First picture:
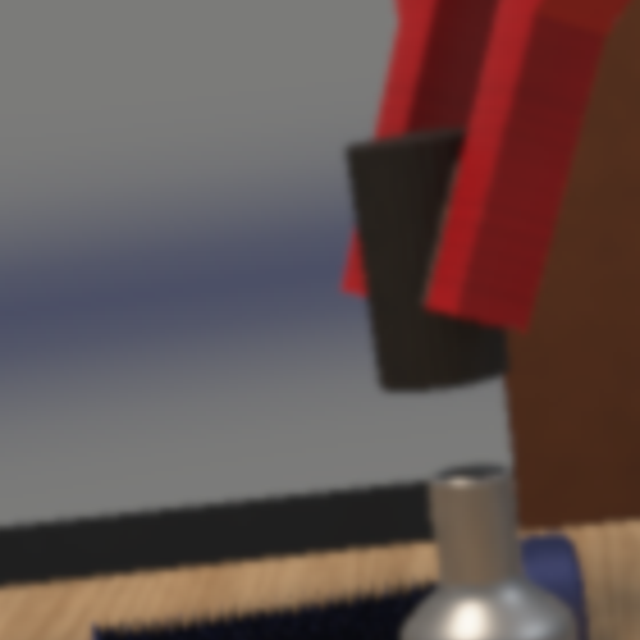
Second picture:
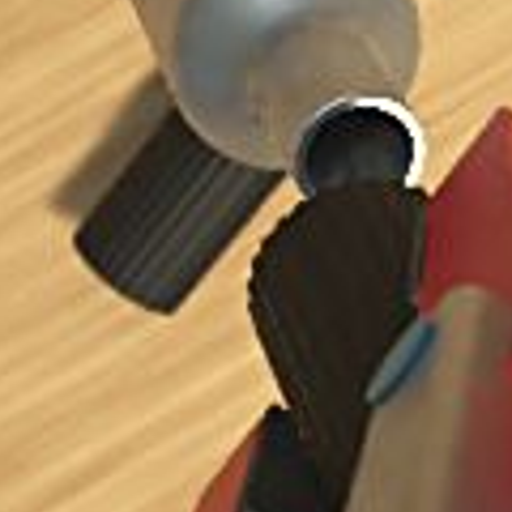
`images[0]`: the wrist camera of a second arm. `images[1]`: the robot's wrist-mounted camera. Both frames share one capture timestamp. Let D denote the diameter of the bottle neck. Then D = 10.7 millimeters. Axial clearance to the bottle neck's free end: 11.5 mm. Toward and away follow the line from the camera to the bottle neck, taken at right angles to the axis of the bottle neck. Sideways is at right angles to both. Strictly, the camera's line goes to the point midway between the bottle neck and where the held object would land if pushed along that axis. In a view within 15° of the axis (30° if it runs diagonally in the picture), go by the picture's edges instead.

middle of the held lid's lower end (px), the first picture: [444, 378]
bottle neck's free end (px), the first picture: [469, 473]
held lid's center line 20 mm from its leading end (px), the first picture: [423, 221]
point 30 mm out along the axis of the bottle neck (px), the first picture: [442, 236]
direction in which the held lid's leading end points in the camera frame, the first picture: [0.13, 0.95, 0.27]
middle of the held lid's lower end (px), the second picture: [360, 279]
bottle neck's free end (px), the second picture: [360, 158]
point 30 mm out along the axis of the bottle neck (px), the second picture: [482, 363]
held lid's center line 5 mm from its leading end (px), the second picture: [378, 316]
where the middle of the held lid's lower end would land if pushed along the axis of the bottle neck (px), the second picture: [321, 206]
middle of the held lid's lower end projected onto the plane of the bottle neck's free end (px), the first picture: [455, 466]

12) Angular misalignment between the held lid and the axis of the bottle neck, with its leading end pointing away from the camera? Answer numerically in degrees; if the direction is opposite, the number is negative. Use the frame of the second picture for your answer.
-1.2

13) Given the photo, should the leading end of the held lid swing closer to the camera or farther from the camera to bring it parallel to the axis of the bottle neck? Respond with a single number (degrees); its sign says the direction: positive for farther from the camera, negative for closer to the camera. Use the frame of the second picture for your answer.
1.2

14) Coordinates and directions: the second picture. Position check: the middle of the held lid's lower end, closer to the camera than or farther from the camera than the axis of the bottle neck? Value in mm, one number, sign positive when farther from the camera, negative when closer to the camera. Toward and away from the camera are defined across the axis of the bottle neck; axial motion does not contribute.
2.1

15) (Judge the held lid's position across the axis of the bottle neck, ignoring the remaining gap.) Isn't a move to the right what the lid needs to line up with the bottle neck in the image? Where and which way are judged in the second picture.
Yes

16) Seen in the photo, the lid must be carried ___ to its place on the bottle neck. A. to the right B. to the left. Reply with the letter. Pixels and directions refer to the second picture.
A
